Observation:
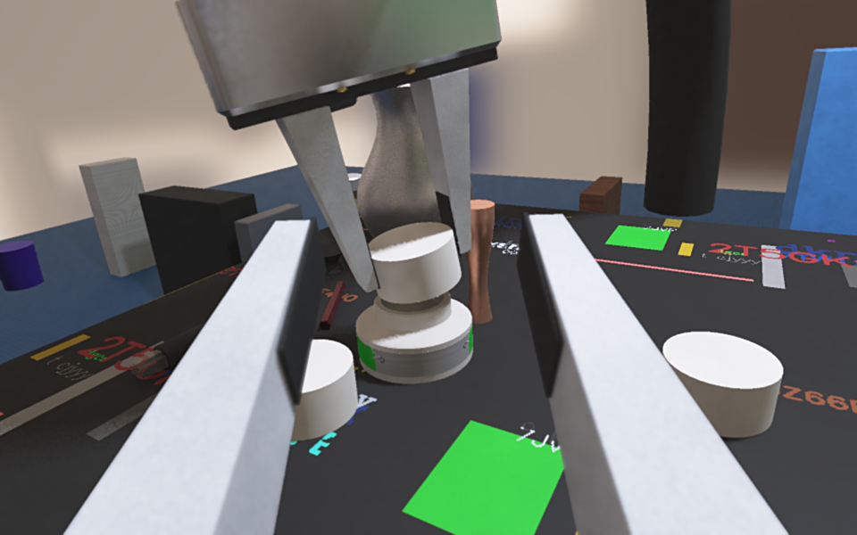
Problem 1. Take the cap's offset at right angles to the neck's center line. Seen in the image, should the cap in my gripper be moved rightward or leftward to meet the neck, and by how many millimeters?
Leftward, 4.4 mm
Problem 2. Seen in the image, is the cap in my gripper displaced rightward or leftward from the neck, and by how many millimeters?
Rightward, 4.4 mm
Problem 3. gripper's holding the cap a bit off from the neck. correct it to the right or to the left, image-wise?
to the left
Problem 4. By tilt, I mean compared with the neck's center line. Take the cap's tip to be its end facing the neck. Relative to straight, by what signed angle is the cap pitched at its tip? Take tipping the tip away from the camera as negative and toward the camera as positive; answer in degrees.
-4.0°
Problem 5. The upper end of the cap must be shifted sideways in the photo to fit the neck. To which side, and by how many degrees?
Right, 9.1°
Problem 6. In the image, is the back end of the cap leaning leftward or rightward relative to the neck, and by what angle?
Leftward, 9.1°
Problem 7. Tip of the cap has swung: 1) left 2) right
2
